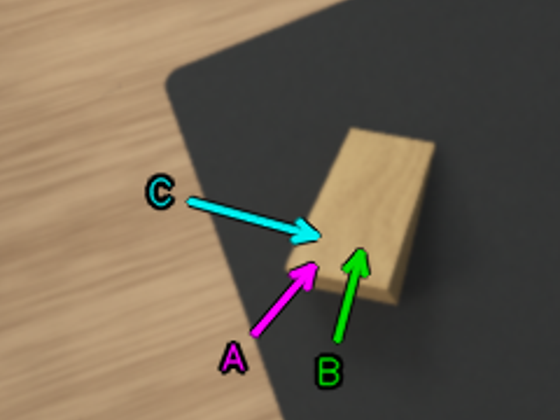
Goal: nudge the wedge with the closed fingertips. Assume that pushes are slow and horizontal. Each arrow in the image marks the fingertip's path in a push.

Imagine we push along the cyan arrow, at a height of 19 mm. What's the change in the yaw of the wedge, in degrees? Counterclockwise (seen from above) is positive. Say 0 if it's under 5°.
16
